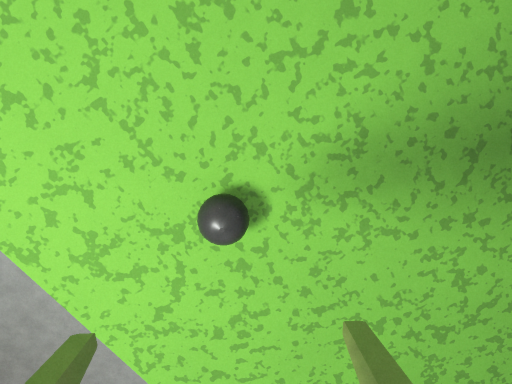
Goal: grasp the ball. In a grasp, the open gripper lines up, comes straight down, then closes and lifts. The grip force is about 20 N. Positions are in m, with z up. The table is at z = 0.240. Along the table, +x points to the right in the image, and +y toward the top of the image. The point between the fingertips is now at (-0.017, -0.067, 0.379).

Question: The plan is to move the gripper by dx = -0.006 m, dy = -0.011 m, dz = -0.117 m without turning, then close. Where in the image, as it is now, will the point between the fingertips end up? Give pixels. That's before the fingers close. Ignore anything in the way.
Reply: (223, 225)

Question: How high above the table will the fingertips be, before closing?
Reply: 0.022 m

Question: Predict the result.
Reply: It's held firmly, and lifts cleanly.

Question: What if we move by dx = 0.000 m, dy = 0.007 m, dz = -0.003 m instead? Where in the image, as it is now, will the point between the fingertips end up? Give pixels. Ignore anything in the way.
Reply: (220, 310)

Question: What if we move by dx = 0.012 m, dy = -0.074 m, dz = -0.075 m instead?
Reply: (251, 341)

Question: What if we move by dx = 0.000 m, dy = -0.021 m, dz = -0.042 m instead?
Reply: (228, 304)

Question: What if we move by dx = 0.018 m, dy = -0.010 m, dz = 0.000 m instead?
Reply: (272, 355)

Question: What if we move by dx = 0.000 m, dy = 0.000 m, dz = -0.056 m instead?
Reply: (228, 253)
